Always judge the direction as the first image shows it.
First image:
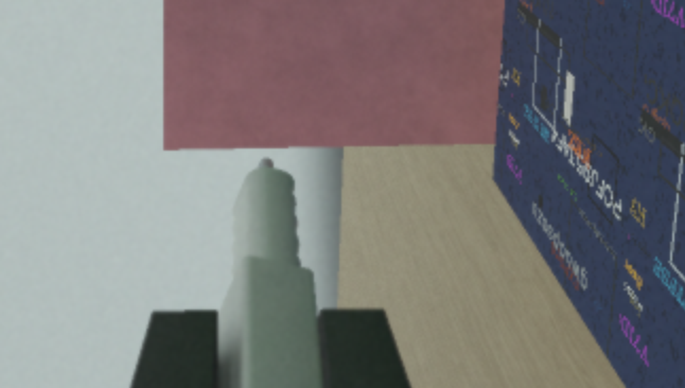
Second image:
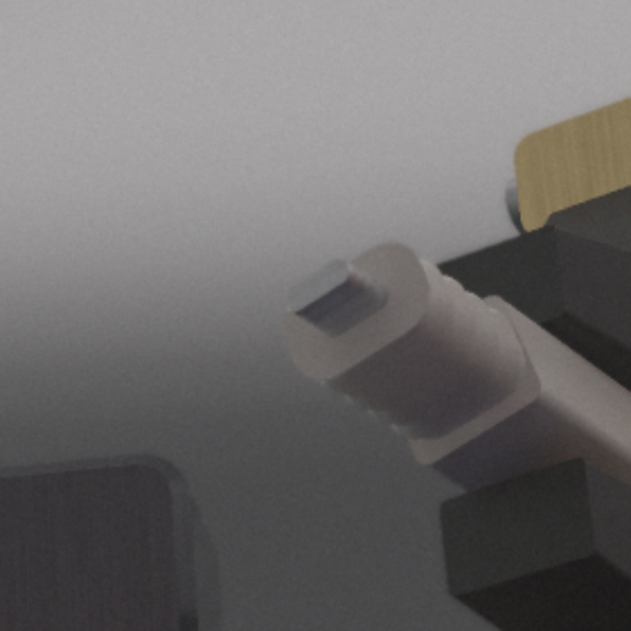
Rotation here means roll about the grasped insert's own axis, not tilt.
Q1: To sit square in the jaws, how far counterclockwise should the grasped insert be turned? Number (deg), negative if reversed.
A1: 17
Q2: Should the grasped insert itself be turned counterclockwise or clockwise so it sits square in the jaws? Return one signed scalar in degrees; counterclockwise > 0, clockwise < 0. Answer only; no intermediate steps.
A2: 17
